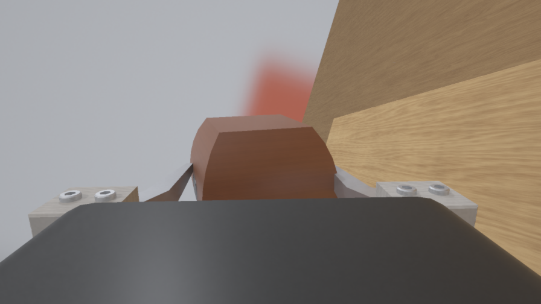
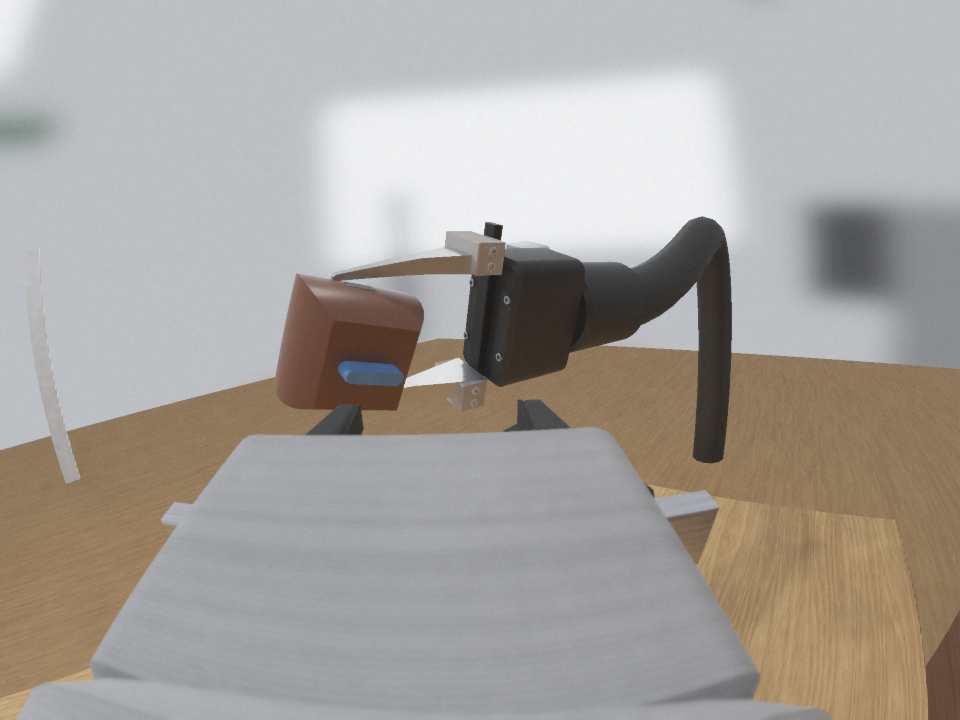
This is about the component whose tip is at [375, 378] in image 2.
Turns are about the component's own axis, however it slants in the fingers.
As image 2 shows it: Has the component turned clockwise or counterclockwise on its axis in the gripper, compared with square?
clockwise

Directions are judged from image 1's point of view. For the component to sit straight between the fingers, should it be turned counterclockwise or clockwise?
clockwise

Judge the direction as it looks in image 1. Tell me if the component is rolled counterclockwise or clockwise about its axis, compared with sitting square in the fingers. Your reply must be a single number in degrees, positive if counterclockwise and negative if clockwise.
15
